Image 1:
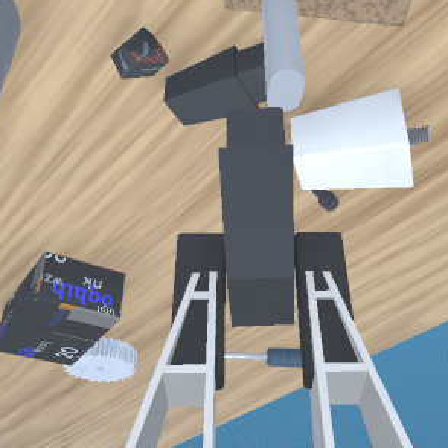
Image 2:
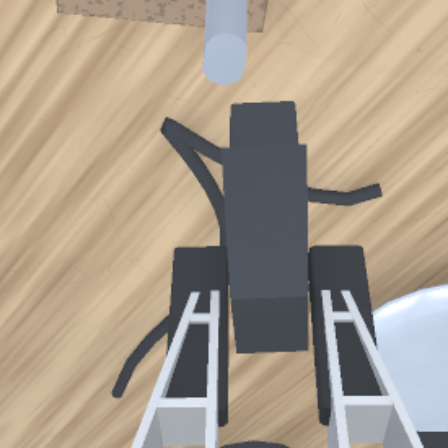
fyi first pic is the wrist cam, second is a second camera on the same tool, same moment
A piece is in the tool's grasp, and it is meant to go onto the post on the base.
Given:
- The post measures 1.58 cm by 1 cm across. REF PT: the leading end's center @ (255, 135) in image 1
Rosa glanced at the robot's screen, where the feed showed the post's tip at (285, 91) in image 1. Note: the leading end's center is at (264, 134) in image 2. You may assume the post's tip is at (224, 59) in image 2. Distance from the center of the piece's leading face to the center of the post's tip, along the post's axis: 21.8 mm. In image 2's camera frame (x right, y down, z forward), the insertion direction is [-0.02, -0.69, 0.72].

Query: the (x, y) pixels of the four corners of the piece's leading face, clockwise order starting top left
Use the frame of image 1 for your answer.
(226, 108), (282, 105), (283, 161), (231, 163)
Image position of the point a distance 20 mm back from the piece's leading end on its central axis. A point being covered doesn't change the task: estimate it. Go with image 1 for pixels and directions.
(257, 195)
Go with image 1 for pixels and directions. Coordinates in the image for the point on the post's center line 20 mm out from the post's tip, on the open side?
(289, 140)
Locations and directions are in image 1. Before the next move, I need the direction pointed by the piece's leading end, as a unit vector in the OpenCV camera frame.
[-0.02, -0.69, 0.72]
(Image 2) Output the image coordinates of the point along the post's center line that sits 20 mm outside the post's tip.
(223, 116)
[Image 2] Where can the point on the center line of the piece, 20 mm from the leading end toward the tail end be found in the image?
(266, 202)
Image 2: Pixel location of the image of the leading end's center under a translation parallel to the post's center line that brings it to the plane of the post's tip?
(262, 71)
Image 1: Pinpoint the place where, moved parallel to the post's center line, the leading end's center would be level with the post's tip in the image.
(254, 81)
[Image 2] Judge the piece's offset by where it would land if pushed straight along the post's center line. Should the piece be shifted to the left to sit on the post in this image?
Yes
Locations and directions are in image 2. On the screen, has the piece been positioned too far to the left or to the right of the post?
It has been positioned too far to the right.
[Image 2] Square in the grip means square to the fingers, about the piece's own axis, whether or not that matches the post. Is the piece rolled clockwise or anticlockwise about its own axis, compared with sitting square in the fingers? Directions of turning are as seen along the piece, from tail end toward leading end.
Anticlockwise
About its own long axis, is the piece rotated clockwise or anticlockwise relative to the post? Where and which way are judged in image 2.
Anticlockwise
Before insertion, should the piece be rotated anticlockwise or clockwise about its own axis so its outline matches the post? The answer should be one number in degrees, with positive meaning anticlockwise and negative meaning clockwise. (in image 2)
-10.2
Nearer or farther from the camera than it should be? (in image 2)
farther
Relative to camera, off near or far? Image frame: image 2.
Far
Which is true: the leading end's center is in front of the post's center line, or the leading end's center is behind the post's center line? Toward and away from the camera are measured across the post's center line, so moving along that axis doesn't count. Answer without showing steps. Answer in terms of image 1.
In front
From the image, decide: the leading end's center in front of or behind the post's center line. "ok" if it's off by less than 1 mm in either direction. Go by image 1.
In front
